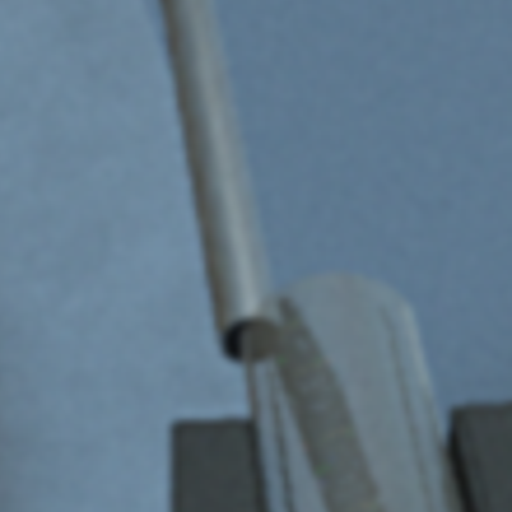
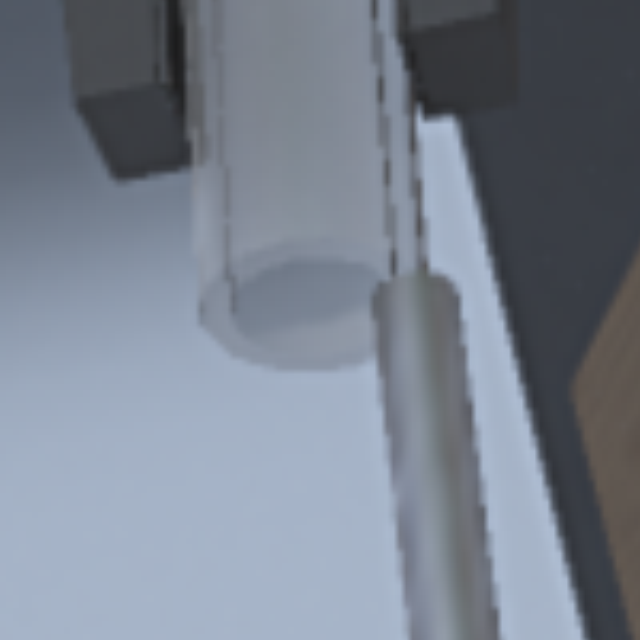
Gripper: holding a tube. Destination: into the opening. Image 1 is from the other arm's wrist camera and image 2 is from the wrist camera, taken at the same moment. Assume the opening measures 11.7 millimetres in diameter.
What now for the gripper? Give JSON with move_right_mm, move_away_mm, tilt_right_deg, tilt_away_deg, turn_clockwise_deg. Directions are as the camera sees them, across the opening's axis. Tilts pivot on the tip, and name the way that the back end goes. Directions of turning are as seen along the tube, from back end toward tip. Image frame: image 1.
{"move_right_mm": 6.9, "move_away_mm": 1.0, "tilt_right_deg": 2, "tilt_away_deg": 3, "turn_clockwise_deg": 0}
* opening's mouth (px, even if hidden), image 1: (328, 341)
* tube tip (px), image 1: (250, 340)
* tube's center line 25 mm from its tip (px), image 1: (218, 170)
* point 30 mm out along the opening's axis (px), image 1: (293, 150)
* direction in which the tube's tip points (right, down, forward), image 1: [0.14, 0.68, -0.72]
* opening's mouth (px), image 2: (315, 308)
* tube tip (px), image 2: (415, 298)
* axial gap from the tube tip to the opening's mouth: 0.7 mm
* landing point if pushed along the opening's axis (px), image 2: (414, 290)
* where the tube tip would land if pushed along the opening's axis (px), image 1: (251, 345)
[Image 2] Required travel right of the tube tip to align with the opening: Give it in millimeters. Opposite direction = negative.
-6.9
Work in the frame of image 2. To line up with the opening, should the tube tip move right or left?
left
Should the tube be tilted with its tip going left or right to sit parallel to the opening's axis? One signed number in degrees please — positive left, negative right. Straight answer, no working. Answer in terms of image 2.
-2
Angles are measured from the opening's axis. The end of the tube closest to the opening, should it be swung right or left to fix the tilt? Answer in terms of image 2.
It should be swung right.
